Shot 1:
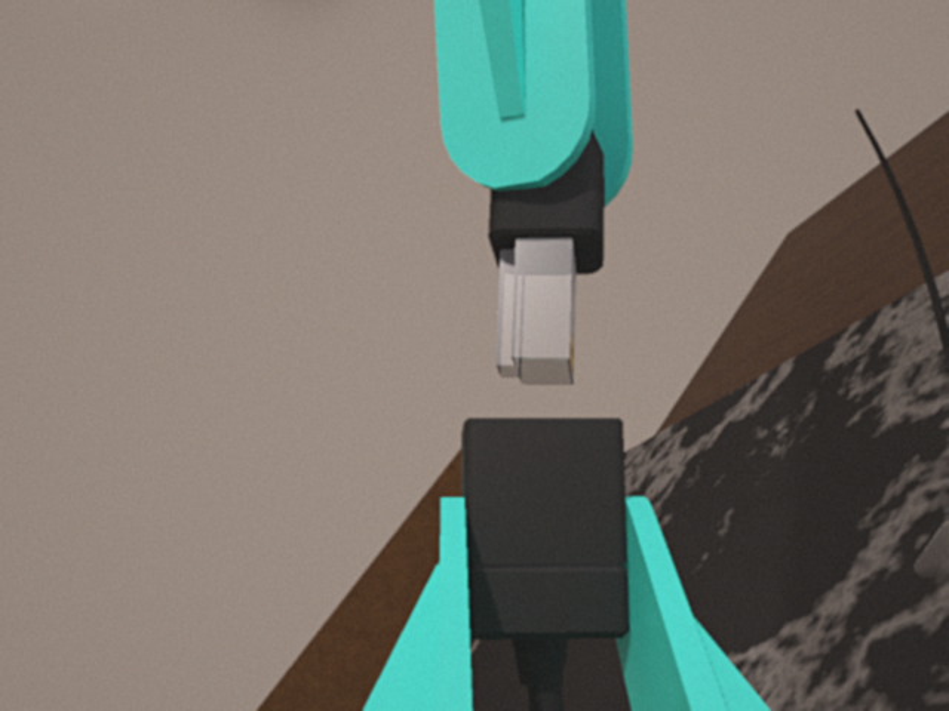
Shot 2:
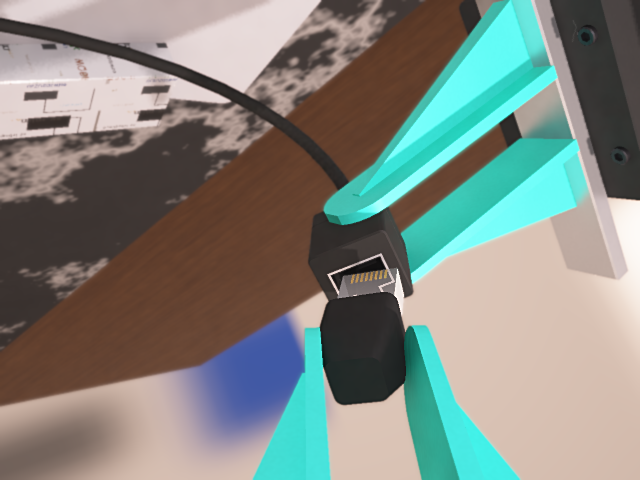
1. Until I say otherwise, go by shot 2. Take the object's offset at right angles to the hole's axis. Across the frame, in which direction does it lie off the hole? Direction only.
right

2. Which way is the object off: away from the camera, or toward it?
toward

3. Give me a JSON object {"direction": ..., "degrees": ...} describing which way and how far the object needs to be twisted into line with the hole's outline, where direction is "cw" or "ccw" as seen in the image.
{"direction": "ccw", "degrees": 10}

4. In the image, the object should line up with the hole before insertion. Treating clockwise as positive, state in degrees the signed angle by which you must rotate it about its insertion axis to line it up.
-10°

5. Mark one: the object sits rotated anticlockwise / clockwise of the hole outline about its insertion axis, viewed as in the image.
clockwise

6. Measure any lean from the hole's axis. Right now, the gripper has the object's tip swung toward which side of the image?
Right

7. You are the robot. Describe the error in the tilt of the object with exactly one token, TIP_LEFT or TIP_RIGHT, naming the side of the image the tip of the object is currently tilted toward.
TIP_RIGHT

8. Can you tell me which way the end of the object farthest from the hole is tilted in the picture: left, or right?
Left
